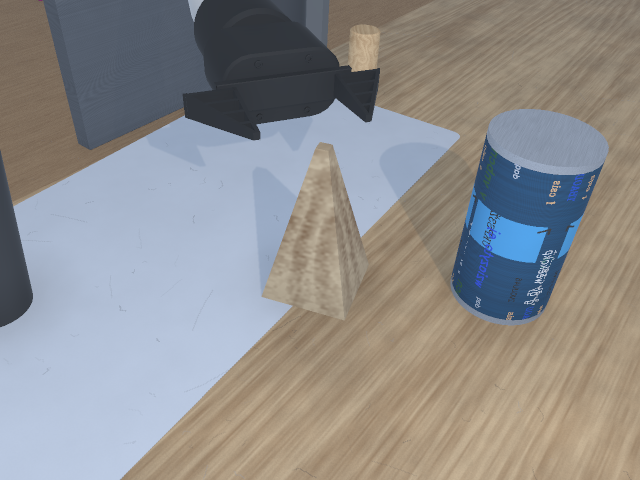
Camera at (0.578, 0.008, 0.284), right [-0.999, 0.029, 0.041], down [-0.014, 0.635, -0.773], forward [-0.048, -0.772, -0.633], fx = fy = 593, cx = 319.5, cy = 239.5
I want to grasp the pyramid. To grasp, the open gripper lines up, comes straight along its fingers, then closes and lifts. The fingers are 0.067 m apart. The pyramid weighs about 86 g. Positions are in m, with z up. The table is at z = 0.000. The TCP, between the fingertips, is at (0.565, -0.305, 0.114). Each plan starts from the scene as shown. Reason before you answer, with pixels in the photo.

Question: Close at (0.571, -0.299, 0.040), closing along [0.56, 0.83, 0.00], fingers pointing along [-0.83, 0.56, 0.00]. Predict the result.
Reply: Open fingertips: (273, 258) and (329, 207)
Their height above the table: 0.040 m
Way in: clear.
The fingers overlap it by 0.013 m from their tips.
Width at the pads: 0.042 m
Once gripped, the pads press on it about 15° from head-on.
Weight: about 86 g
Center of mass: (318, 246)
The pads can hold that.
Answer: It's held firmly, and lifts cleanly.

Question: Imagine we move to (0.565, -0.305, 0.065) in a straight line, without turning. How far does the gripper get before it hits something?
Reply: Path of the gripper's tip: (314, 127) to (311, 194)
Height above the table: 0.114 m to 0.065 m
Nothing is in the way.
Answer: All the way

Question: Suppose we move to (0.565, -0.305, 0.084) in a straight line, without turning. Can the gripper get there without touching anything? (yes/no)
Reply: Path of the gripper's tip: (314, 127) to (312, 170)
Height above the table: 0.114 m to 0.084 m
Nothing is in the way.
Answer: yes
